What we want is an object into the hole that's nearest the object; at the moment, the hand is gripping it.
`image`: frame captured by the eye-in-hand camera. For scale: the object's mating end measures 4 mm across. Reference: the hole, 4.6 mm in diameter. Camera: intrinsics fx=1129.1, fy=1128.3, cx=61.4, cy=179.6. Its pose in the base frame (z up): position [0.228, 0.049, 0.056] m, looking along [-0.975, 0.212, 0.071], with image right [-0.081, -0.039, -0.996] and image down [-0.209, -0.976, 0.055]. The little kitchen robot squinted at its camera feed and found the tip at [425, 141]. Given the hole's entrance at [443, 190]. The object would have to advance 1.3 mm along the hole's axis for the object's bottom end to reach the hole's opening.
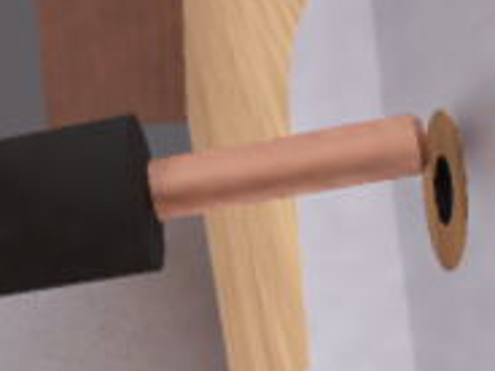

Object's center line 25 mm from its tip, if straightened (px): [30, 164]
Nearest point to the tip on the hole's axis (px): [422, 191]
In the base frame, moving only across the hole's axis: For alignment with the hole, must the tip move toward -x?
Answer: Yes
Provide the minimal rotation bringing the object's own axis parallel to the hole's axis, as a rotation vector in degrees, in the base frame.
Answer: [-5, 11, 0]
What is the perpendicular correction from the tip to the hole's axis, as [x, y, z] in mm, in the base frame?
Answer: [-1.9, -2.8, 0.0]
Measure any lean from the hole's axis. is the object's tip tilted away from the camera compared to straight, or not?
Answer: no
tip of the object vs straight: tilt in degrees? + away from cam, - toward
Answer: -9°
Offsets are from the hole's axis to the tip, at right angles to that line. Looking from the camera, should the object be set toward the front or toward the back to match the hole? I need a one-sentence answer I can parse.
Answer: It should be set toward the back.
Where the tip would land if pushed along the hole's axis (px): [446, 140]
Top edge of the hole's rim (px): [441, 154]
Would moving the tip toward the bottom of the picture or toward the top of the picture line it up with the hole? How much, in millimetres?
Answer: Down, 3.1 mm
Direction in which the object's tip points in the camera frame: [0.96, -0.18, -0.23]
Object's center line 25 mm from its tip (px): [46, 209]
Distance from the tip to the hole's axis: 3.4 mm
